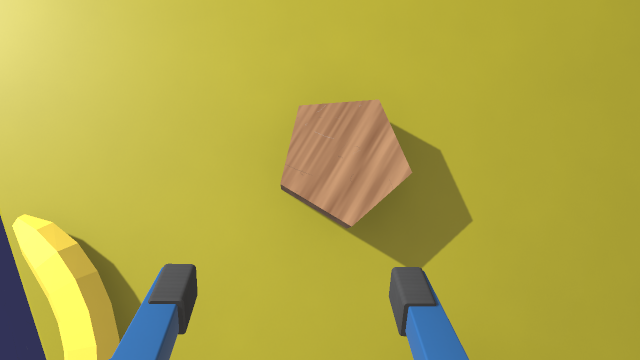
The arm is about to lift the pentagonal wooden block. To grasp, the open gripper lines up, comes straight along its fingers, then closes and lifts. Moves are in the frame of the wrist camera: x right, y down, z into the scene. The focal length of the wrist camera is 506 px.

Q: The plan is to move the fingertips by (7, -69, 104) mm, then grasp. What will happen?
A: A finger hits the pentagonal wooden block on the way in.

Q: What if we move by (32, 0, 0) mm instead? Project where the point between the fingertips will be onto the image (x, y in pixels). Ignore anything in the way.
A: (397, 281)

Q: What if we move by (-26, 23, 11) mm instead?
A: (217, 344)

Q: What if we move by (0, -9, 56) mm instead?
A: (301, 232)
